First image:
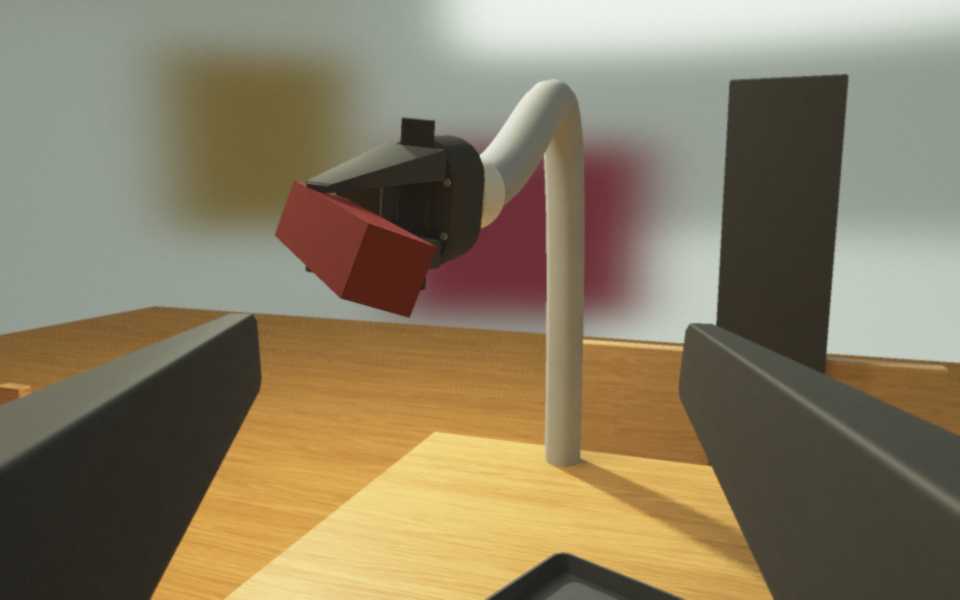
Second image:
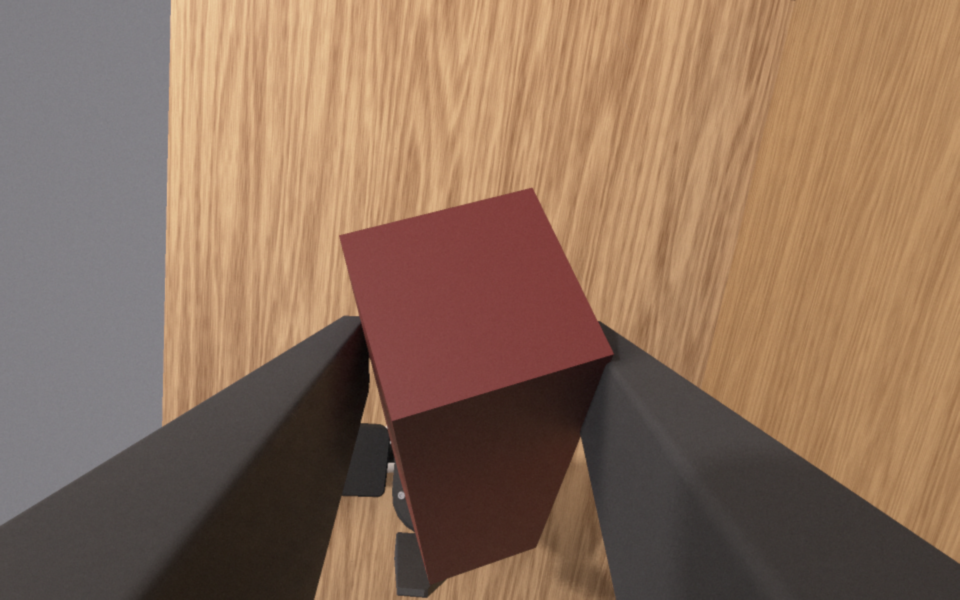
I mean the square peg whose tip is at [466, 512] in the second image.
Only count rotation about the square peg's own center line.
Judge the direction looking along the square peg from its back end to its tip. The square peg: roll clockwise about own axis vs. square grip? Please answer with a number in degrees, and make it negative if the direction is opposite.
-19
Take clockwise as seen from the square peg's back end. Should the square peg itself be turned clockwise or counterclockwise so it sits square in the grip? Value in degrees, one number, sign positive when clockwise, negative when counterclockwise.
+19
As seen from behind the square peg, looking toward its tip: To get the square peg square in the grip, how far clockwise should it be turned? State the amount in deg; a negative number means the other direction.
+19
